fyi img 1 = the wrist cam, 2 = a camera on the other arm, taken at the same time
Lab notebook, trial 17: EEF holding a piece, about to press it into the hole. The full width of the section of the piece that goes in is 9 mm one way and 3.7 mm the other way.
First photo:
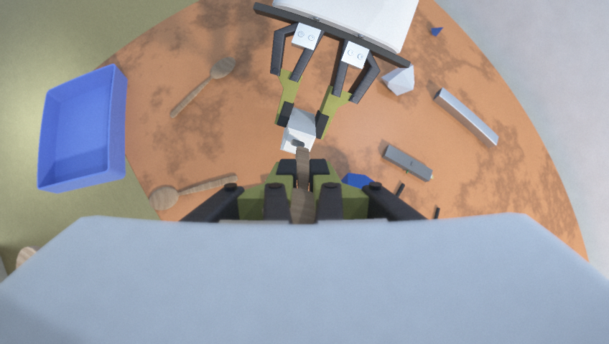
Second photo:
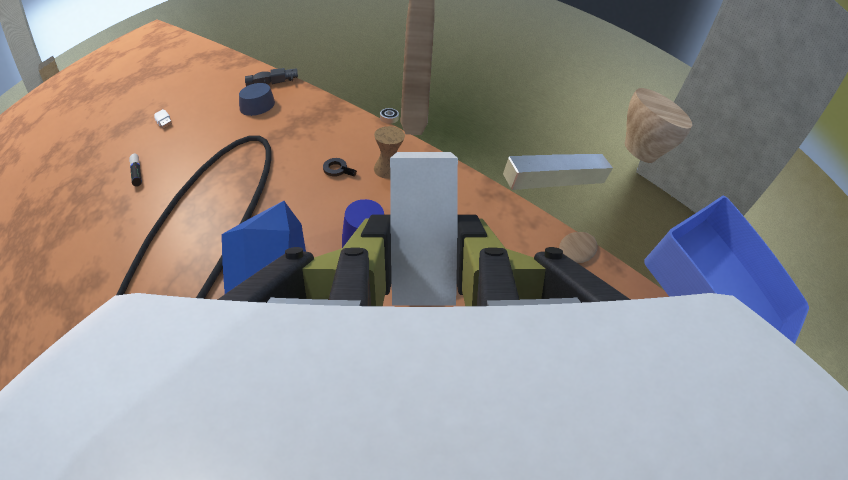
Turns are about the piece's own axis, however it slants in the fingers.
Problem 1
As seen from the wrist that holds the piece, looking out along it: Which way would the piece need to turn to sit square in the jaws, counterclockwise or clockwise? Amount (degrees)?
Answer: counterclockwise, 16°
